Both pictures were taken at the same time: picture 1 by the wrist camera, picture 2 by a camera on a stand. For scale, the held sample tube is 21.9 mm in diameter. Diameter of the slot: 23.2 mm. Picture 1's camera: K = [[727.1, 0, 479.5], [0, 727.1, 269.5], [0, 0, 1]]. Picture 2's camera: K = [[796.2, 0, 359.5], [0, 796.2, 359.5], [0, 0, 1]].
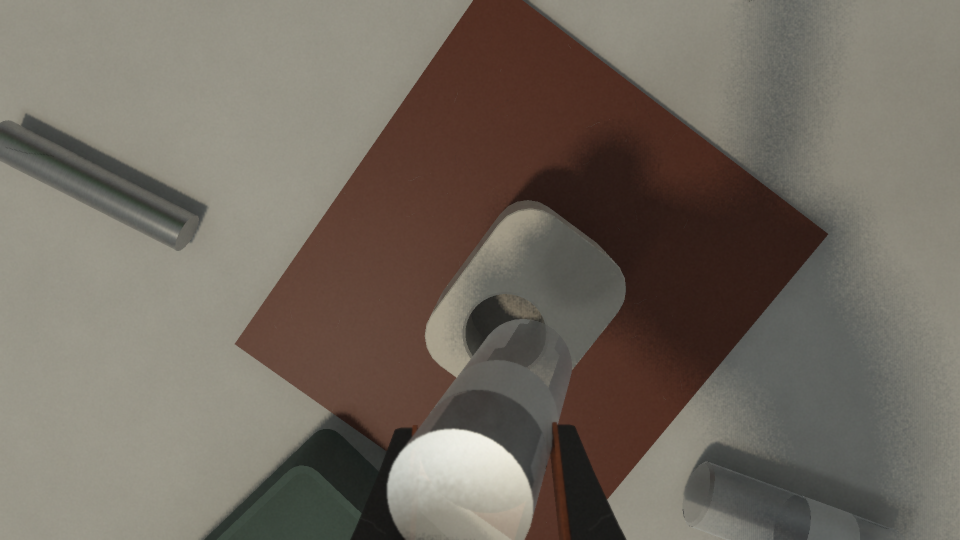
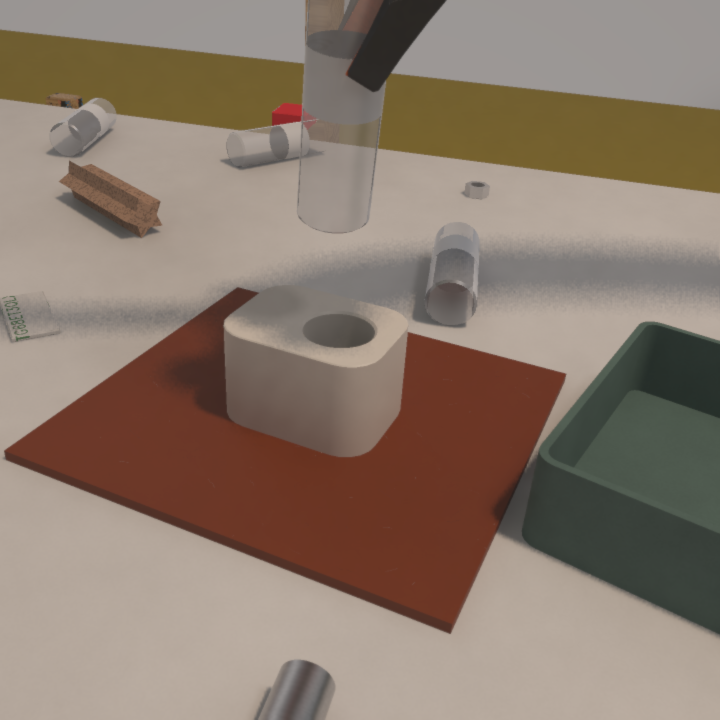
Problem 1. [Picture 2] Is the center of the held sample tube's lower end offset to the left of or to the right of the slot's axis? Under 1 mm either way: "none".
Left
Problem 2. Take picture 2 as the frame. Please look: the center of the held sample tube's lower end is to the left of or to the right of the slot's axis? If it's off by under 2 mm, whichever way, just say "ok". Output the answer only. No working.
Left
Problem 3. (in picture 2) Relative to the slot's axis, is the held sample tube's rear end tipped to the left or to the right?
Right
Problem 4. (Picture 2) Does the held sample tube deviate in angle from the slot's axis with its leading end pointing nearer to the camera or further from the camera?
Further
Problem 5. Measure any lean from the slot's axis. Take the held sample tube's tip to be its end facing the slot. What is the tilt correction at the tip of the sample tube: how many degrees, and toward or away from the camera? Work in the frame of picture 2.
9° toward the camera
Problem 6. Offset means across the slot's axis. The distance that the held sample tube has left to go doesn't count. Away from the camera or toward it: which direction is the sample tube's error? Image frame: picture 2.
Away from the camera.
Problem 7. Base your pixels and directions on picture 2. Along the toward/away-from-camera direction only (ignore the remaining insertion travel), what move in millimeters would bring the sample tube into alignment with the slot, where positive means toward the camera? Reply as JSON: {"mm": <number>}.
{"mm": 4}
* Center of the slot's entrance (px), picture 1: (505, 334)
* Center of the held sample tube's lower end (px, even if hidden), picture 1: (525, 363)
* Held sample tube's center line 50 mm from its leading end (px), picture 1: (483, 450)
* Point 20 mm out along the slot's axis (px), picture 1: (505, 353)
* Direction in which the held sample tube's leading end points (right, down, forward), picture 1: [0.20, -0.17, 0.96]
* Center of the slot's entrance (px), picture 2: (338, 328)
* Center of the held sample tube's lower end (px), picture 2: (332, 216)
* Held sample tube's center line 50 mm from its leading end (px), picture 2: (347, 47)
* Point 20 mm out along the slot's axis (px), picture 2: (341, 271)
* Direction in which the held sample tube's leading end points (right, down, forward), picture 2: [-0.10, 0.76, 0.64]
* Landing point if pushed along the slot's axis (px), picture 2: (328, 321)
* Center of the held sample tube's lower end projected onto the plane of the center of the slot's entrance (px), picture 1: (523, 326)
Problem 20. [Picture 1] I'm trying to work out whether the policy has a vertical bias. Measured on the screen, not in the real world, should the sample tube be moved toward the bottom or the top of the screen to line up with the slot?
Bottom
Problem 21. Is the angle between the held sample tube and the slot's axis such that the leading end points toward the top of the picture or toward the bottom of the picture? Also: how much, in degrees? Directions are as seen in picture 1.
Up, 1°
